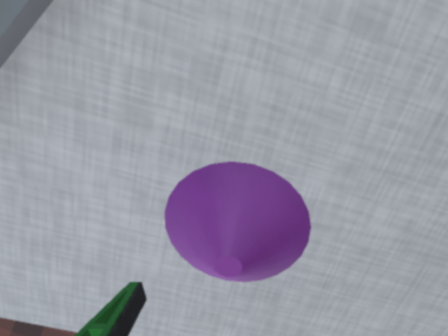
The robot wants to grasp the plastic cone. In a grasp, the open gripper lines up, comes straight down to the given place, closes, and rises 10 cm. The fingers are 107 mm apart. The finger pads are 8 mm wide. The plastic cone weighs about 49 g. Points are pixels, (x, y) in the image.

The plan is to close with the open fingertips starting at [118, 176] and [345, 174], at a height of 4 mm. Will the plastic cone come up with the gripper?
No
